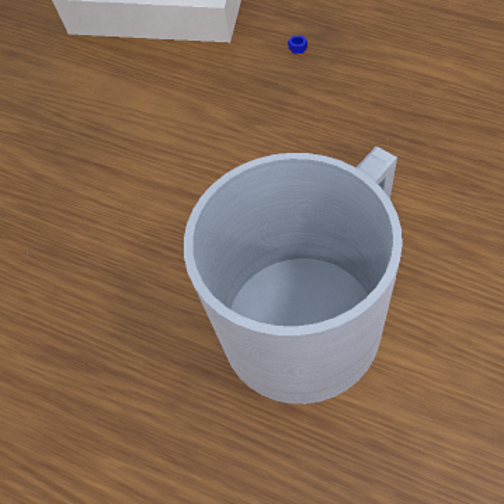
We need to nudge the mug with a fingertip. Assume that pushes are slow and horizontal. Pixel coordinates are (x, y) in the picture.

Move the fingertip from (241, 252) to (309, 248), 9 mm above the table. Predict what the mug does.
It slides, and turns clockwise by about 20° (seen from above).
